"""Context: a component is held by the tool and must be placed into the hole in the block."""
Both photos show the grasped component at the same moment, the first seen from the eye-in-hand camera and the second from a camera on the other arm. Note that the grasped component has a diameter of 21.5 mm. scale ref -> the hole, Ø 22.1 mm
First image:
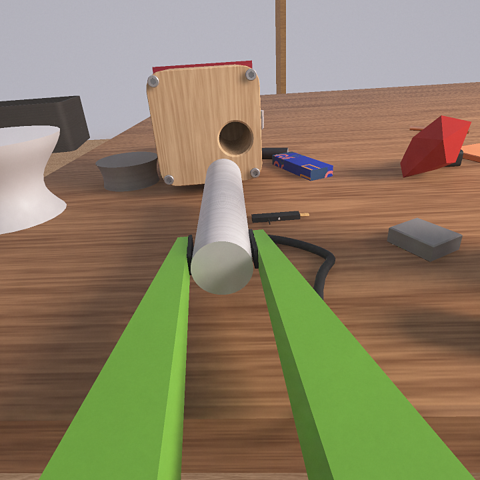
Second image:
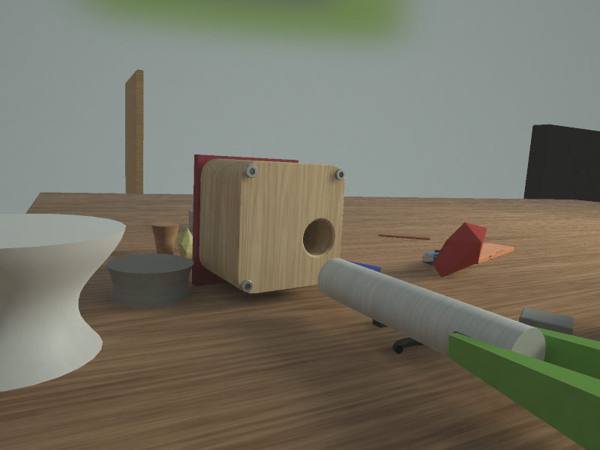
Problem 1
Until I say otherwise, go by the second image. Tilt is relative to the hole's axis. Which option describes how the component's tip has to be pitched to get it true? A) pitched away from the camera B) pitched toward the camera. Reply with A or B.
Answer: B
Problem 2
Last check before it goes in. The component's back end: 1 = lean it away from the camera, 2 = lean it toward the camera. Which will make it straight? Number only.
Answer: 1
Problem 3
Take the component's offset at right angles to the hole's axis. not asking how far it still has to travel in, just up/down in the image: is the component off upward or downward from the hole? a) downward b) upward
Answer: a
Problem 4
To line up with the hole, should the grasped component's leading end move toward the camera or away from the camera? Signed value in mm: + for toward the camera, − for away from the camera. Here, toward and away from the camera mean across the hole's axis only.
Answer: -5
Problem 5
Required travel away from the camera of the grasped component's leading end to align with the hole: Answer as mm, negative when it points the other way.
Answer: +5
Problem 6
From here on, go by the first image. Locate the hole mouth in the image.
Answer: [235, 139]
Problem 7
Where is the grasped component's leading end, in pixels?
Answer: [223, 176]
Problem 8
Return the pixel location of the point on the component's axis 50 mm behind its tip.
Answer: [223, 205]
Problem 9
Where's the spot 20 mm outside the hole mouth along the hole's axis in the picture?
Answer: [237, 145]
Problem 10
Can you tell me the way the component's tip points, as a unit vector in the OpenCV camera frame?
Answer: [-0.04, -0.46, 0.89]
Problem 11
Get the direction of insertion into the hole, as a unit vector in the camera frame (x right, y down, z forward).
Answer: [-0.08, -0.46, 0.89]
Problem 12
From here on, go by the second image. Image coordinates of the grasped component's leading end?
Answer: [334, 277]
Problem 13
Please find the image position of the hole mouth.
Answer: [319, 238]
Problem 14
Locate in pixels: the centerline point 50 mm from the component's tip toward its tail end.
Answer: [399, 305]
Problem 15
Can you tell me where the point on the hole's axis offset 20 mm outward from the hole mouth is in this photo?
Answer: [340, 244]
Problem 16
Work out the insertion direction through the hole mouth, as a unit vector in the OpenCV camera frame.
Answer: [-0.56, -0.15, 0.82]
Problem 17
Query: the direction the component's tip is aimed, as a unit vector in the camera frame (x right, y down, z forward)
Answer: [-0.52, -0.15, 0.84]
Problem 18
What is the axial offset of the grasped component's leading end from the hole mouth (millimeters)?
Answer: 29 mm
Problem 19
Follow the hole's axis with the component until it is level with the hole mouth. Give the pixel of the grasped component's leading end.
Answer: [303, 265]
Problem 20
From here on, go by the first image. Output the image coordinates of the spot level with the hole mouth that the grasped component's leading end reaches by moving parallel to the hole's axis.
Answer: [222, 163]
